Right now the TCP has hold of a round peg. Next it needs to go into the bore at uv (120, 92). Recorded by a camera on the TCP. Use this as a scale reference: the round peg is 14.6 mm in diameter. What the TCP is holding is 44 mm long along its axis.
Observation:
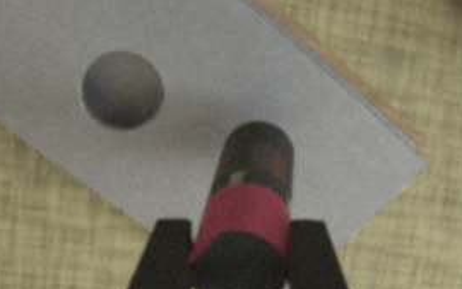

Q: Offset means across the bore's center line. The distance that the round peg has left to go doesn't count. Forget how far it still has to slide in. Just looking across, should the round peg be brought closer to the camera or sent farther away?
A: closer
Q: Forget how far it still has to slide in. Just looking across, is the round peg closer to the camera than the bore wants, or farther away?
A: farther away
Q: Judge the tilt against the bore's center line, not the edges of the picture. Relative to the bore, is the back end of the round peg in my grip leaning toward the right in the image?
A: No
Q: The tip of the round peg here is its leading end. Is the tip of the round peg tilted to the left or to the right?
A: The tip is tilted to the right.
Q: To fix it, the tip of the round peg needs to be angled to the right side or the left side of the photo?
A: It needs to be angled to the left side.
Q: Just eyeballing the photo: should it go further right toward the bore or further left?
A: It should go further left.
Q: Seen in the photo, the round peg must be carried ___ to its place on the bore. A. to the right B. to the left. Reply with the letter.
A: B
